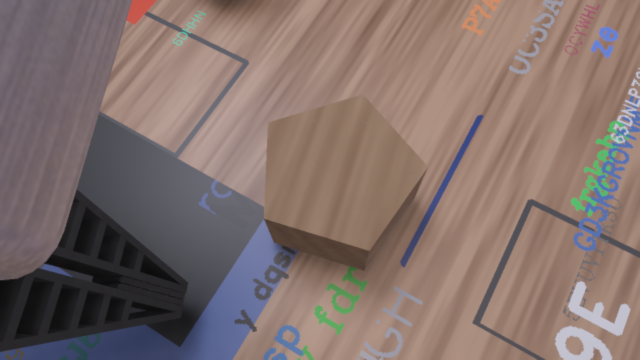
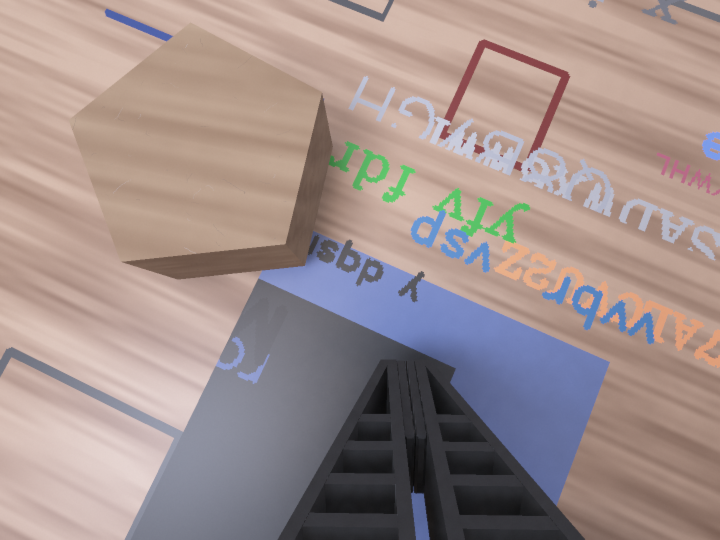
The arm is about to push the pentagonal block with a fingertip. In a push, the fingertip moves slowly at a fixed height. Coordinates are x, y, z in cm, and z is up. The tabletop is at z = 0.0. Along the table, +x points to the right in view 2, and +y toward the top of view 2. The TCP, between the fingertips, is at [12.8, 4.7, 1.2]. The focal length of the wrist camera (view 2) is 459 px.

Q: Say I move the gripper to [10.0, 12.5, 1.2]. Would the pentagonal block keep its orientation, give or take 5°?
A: No

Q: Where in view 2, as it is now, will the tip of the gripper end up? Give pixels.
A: [290, 76]

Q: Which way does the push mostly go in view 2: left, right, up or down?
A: up
